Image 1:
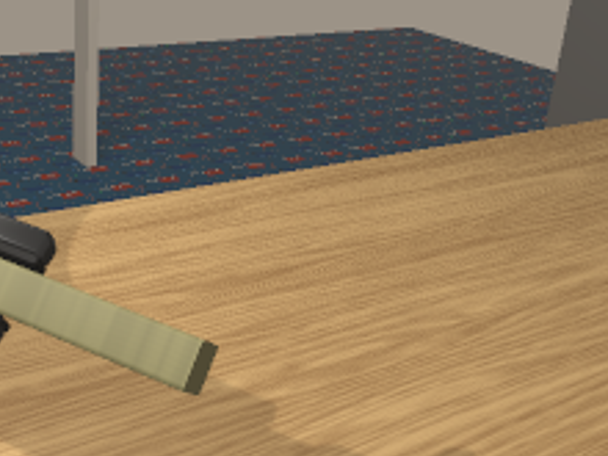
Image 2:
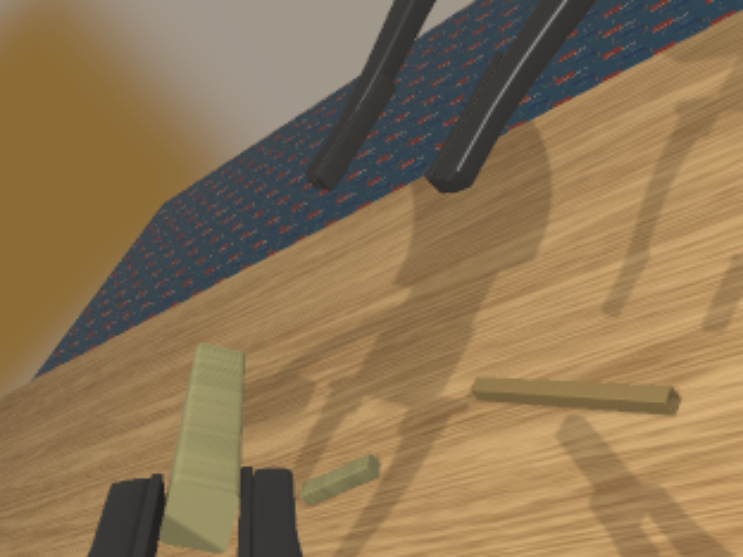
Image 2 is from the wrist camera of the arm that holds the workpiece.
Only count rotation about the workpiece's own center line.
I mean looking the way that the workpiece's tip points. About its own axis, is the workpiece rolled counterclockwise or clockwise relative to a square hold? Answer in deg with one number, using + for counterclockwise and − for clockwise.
-17.8
